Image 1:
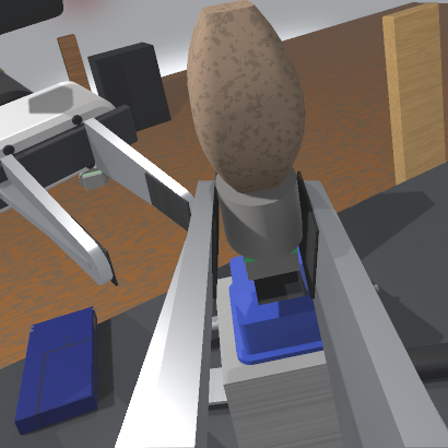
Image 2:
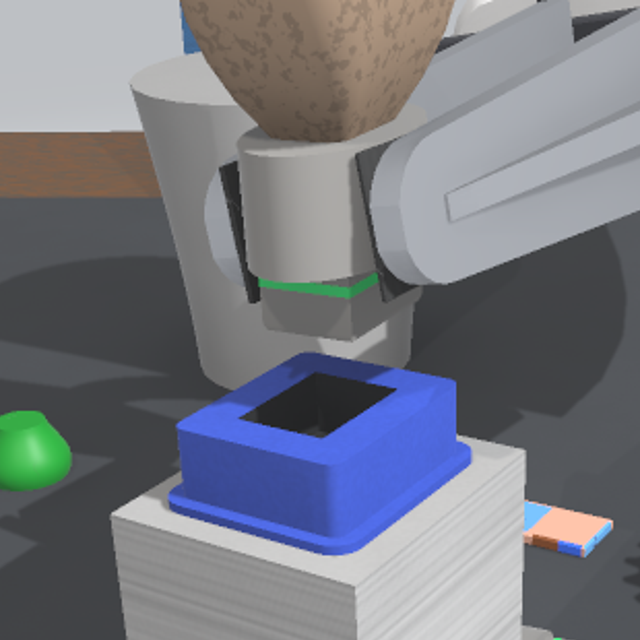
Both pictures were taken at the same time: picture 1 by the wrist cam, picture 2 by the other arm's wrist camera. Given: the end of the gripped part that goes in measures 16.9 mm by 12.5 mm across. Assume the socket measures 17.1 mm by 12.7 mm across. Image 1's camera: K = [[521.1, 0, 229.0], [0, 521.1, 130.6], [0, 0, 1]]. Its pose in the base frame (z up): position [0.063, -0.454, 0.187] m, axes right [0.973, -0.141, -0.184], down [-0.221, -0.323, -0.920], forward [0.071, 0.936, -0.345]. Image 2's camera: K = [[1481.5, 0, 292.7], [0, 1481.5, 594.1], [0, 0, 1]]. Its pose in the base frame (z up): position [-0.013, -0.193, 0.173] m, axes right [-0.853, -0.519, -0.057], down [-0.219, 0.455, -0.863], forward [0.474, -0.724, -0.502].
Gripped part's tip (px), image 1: (268, 256)
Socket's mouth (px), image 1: (277, 279)
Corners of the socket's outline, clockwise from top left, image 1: (250, 265), (294, 256), (308, 295), (258, 305)
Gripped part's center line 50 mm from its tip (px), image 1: (236, 64)
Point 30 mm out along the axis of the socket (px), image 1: (259, 179)
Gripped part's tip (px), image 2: (344, 314)
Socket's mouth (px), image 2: (318, 403)
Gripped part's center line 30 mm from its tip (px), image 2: (329, 57)
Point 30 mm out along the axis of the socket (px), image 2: (306, 160)
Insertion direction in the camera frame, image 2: [0.06, 0.86, 0.50]
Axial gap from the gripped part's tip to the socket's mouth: 10.5 mm
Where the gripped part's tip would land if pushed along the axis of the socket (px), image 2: (347, 394)
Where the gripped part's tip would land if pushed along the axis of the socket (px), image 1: (274, 290)
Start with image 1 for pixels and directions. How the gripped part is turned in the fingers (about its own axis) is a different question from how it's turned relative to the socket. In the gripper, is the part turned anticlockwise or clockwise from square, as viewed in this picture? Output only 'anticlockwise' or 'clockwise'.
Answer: anticlockwise
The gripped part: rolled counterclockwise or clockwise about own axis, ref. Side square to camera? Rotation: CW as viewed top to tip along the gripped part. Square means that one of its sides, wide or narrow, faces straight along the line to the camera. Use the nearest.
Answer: Counterclockwise
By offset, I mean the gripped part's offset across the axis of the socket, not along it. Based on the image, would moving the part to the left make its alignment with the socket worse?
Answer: Yes
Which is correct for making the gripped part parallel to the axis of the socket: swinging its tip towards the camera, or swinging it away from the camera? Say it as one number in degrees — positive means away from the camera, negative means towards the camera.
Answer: 0.1
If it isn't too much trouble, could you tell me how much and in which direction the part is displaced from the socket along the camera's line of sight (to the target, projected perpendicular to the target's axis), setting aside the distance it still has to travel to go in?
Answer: 4.2 mm toward the camera
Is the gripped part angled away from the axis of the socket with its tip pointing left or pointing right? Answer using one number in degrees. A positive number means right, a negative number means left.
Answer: -1.2
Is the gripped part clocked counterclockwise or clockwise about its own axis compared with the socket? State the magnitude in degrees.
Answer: Counterclockwise, 2.3°
